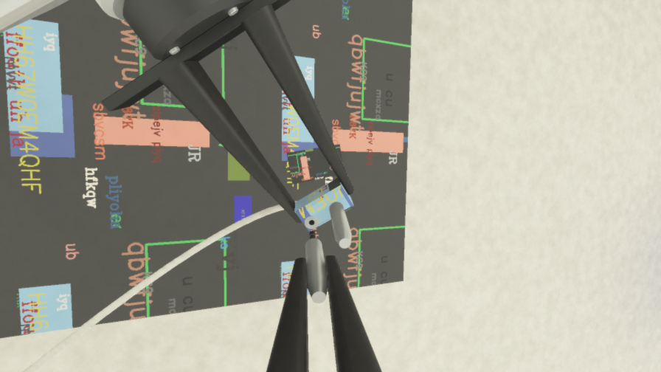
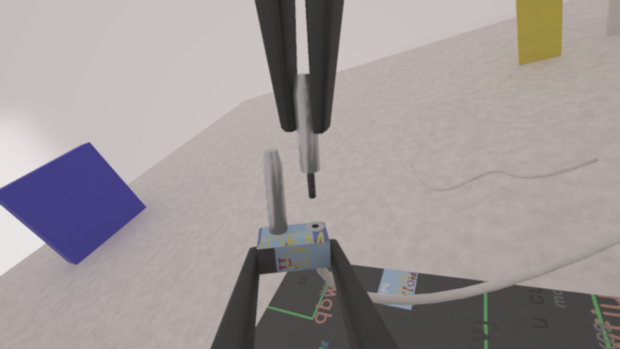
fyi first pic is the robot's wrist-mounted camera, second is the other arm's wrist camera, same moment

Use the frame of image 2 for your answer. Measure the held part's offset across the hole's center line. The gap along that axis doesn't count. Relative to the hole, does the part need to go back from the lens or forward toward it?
Back from the lens, 1.9 mm.
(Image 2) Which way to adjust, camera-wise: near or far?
Far.
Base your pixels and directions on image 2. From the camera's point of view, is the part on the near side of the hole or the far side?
The near side.
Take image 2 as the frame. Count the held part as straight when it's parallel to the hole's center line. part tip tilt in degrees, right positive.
2
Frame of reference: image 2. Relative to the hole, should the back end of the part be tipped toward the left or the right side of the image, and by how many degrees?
Toward the right side, 2 degrees
